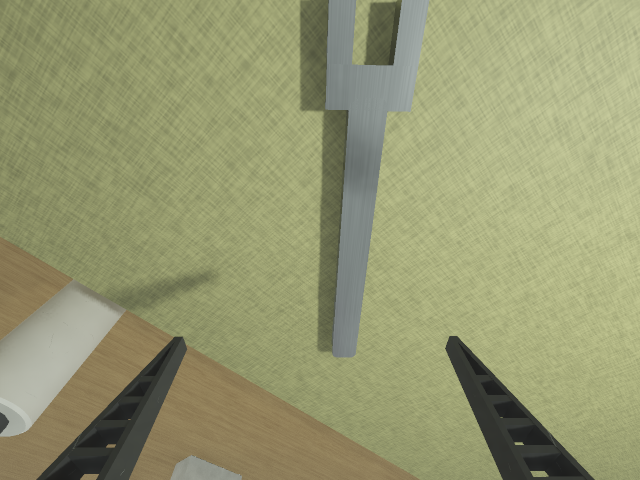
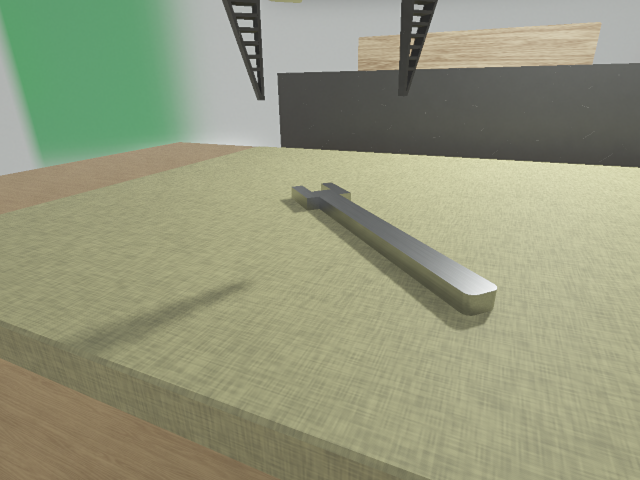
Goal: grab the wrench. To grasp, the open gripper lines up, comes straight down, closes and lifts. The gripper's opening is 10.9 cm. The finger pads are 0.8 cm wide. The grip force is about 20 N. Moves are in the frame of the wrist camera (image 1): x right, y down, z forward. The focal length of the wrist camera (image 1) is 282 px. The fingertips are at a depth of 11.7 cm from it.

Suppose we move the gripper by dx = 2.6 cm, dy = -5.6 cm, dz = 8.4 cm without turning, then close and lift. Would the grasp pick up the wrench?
Yes.
